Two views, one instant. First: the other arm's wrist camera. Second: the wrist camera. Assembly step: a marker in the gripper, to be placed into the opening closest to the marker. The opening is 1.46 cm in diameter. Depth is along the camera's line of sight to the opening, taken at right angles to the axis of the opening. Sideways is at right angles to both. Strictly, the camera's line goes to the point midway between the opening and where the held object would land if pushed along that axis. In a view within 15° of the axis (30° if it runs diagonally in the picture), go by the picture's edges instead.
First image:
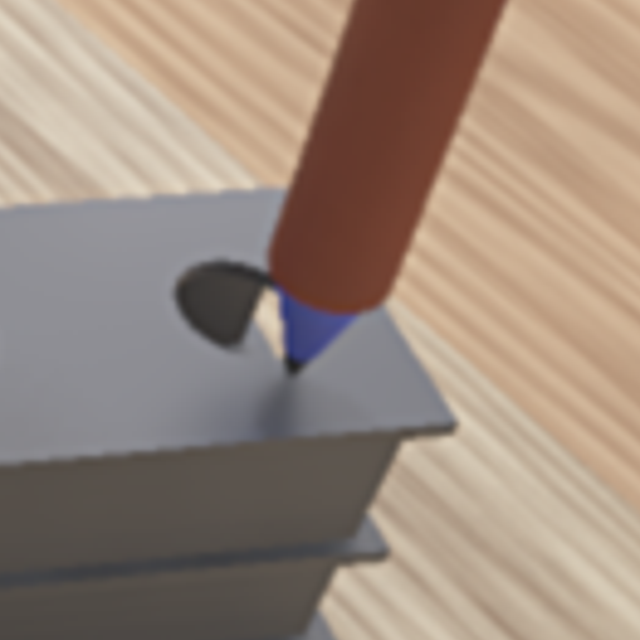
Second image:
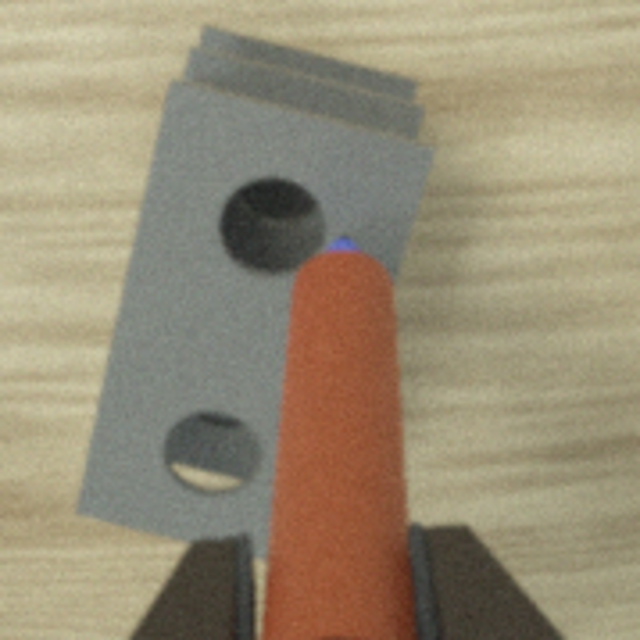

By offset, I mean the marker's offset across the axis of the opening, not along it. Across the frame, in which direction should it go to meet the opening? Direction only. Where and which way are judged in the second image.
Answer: left
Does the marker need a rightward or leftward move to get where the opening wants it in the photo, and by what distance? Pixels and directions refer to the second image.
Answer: Leftward, 9.7 mm
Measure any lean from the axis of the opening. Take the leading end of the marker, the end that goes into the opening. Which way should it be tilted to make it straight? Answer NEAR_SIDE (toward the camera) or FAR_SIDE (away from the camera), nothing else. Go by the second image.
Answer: FAR_SIDE
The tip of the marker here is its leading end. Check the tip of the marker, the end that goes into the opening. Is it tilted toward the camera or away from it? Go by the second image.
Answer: Toward the camera
